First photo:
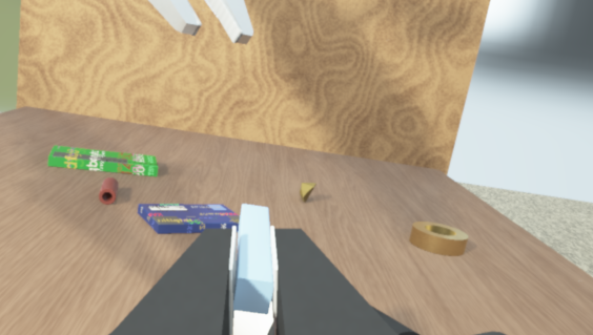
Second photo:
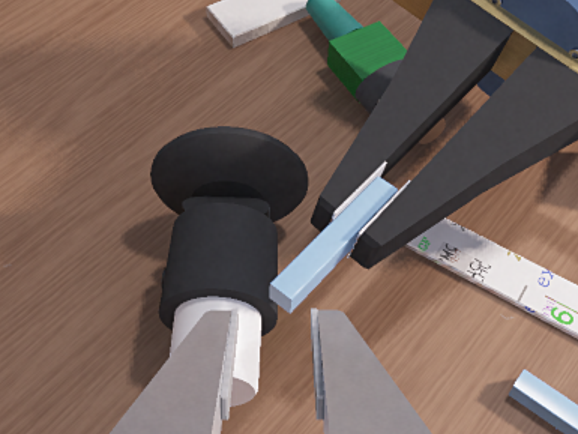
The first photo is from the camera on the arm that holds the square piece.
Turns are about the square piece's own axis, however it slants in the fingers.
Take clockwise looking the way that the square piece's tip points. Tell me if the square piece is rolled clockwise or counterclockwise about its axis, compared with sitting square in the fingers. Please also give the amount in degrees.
9° clockwise
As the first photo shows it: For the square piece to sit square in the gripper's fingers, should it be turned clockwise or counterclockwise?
Counterclockwise
